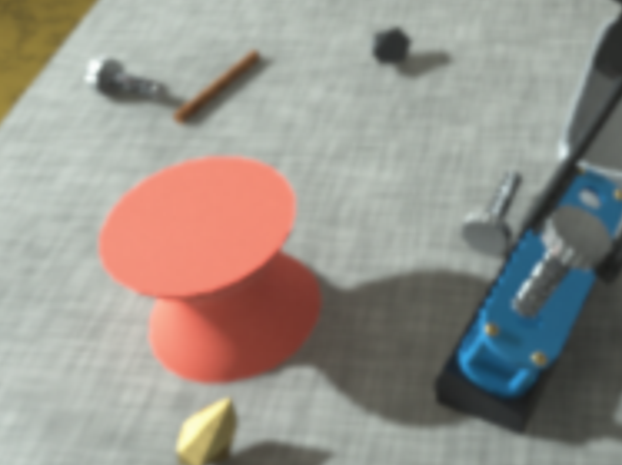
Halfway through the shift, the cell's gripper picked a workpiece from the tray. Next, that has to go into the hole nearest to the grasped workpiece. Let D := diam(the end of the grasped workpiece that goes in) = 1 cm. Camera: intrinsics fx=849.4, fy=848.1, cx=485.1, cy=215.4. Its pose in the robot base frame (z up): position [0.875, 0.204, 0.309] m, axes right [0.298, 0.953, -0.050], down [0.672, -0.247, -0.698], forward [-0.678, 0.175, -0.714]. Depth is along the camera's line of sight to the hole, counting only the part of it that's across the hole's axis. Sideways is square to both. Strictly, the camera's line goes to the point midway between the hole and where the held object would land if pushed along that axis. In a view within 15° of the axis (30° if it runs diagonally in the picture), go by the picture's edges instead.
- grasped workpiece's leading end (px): x=525, y=307
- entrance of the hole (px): x=529, y=316
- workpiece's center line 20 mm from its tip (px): x=549, y=275
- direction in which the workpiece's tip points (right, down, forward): [-0.40, 0.66, 0.64]
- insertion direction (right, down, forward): [-0.30, 0.54, 0.78]
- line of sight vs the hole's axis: 34°
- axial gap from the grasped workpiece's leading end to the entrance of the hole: 5.2 mm
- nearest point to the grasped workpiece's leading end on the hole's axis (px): x=534, y=310
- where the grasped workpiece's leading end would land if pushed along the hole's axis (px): x=520, y=314

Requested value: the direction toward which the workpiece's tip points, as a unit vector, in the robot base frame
[-0.11, -0.43, -0.90]

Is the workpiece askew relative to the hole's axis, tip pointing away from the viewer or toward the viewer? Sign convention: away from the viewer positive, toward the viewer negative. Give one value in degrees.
-12

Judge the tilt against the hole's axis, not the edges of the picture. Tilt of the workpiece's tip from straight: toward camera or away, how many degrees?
Toward, 12°
